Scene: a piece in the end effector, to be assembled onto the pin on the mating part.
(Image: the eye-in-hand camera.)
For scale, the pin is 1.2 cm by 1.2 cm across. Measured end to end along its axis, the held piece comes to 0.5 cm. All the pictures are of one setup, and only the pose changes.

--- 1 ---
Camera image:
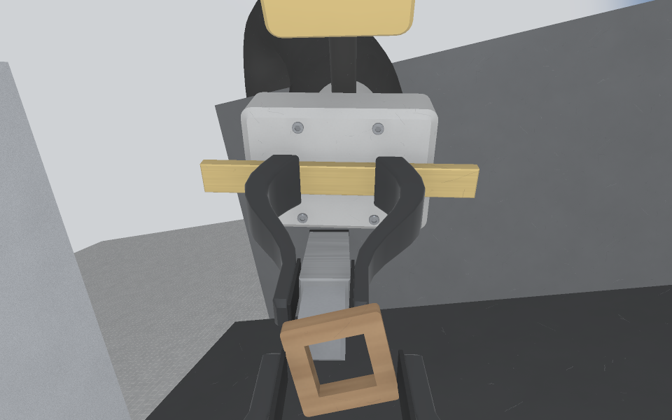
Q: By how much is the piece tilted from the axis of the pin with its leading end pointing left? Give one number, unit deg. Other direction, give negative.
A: 0

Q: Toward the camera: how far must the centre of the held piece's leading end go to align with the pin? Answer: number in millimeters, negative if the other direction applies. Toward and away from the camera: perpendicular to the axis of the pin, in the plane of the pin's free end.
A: 1

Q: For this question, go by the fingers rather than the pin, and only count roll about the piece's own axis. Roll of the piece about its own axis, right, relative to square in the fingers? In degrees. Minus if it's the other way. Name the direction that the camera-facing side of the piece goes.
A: -13

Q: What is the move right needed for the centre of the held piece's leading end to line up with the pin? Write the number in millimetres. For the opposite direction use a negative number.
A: -5

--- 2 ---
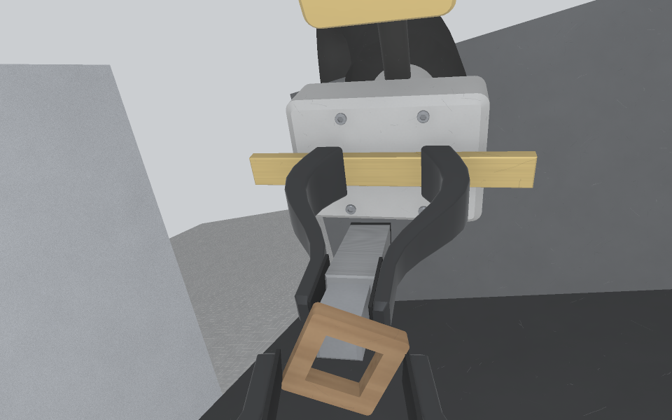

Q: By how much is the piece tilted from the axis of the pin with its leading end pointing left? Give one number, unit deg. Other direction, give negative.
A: 12

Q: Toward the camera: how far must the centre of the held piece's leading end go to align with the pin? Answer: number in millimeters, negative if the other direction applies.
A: 1

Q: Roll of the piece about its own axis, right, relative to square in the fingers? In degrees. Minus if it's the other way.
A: 22

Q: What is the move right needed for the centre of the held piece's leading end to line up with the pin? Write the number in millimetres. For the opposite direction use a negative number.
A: -2

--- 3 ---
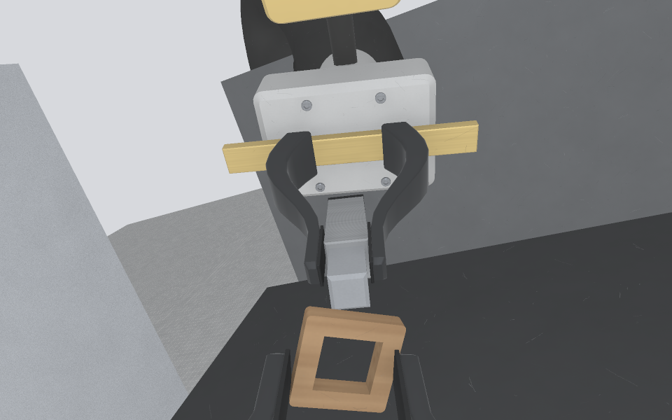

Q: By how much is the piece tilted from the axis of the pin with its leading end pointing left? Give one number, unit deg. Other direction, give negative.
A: 10

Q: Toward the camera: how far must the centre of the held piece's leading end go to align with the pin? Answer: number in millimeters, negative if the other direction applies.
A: 1

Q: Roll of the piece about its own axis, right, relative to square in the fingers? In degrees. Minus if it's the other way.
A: 12

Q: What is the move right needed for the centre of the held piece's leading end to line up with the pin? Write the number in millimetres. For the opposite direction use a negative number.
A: 1

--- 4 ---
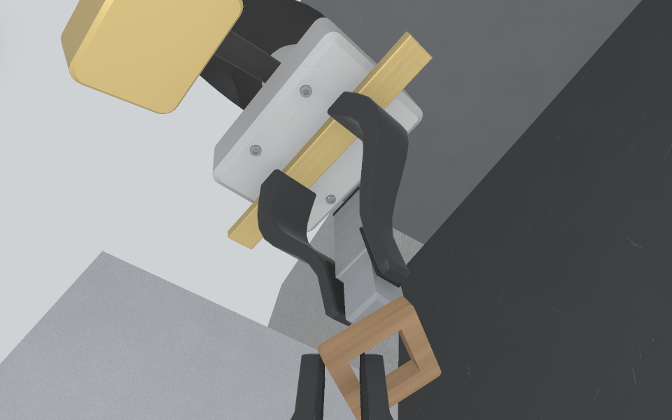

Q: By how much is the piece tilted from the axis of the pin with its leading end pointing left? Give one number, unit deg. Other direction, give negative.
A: 18

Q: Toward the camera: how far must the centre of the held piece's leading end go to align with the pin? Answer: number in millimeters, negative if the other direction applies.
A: 1

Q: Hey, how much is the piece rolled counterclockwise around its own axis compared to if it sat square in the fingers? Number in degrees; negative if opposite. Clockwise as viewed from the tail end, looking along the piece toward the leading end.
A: 24

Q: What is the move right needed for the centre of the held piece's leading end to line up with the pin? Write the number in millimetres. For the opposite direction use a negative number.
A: 1

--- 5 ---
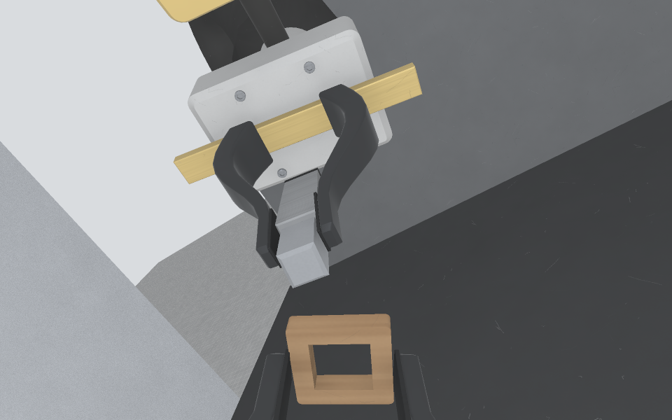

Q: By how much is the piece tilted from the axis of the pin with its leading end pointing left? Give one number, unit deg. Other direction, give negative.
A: -6

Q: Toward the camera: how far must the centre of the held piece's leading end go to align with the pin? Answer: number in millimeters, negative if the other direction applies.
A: 9

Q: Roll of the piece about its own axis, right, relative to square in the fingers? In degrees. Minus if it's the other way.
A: -5

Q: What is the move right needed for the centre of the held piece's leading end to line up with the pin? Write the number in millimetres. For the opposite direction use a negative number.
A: -11
